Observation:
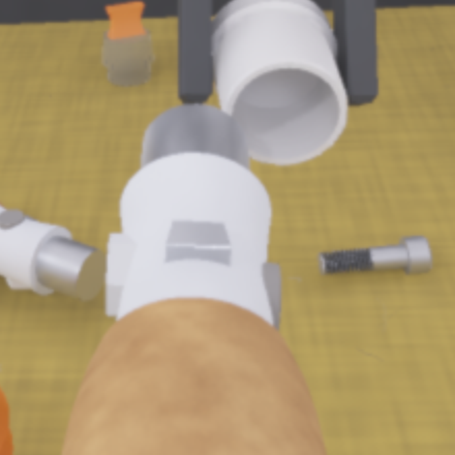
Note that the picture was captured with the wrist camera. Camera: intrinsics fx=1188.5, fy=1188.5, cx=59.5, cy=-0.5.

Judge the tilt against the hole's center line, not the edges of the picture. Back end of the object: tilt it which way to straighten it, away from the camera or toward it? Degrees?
Toward the camera, 5°

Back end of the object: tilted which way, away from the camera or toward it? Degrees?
Away from the camera, 5°

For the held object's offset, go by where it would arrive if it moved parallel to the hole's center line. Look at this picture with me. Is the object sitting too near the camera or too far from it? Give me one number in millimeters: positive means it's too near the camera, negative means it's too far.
-0.9 mm

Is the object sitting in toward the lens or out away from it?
out

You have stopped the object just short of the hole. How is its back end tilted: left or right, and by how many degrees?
Left, 5°

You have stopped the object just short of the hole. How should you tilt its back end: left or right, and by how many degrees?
Right, 5°

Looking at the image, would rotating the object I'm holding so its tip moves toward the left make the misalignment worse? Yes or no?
No

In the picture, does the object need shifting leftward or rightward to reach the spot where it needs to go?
It needs shifting rightward.
